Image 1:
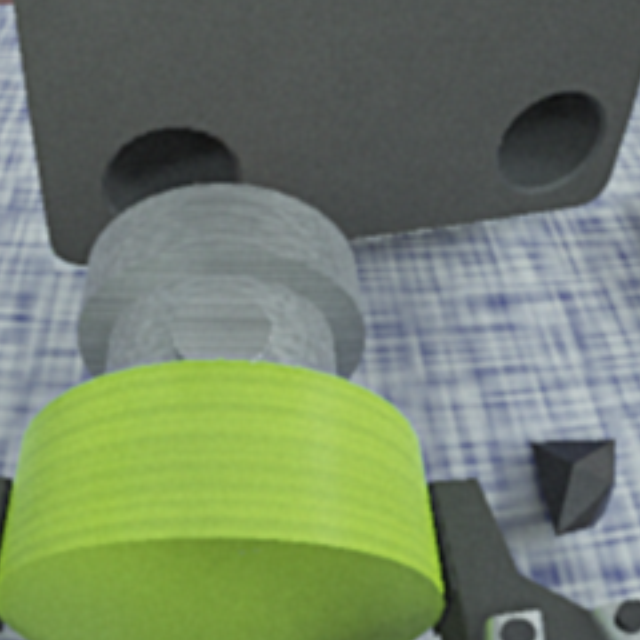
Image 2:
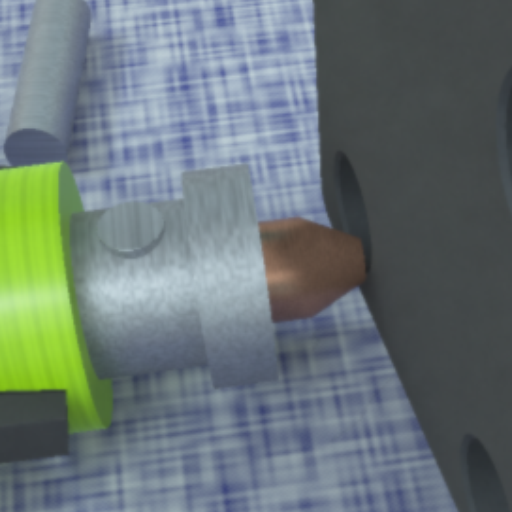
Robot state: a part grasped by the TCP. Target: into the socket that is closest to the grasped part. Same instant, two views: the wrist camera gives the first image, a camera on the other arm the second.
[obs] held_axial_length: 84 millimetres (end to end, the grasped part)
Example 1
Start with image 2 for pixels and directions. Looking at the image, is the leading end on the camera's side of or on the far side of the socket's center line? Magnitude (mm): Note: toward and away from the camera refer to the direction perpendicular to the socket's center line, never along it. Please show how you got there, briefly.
Image 2: leading end at (362, 259), socket at (352, 212)
Image 1: leading end at (222, 203), socket at (172, 184)
Let g be the gap along the axis, d the offset away from image 2's camera, and s the offset downward in image 2
s ≈ 10.4 mm
In image 2 it looks 0.2 mm out along the axis: 0.98 g + 0.22 d = 0.2
In image 1 it looks 9.0 mm across the axis (right is positive): -0.76 d + 0.65 s = 9.0
Solving: g = 0.9 mm, d = -2.9 mm
So: Camera's side, 2.9 mm

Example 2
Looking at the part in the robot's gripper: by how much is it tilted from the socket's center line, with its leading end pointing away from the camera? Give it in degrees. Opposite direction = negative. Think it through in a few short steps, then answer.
If it were straight, the part would be seen about 78° from end-on
It's seen about 84° from end-on
Its tail end leans 84 - 78 = 6° away from the camera, so its leading end points towards the camera
So: -6

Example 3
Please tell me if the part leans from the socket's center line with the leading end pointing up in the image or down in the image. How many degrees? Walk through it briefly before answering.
Leading end at (362, 259)
50 mm back along its center line: (135, 290)
If it were straight, that would be at (139, 315)
The difference has a component of 24.6 px up in the image
At about 4.73 px/mm, that's 24.6 / 4.73 = 5.2 mm
Its tail end leans asin(5.2 / 50) = 6° that way, so its leading end points down in the image
So: Down, 6°
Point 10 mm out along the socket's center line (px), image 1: (178, 219)
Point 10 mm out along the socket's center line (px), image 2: (308, 223)
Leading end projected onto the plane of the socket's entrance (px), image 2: (366, 258)
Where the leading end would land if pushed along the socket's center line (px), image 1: (221, 200)

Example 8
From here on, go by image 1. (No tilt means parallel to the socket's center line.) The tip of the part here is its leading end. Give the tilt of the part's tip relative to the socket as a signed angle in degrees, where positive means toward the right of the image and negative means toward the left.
+9°

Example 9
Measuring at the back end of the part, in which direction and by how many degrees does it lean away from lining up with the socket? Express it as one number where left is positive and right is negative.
+9°

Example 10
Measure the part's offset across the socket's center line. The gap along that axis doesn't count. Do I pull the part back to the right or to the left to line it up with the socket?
left

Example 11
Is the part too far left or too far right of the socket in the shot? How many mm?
Right, 8.7 mm
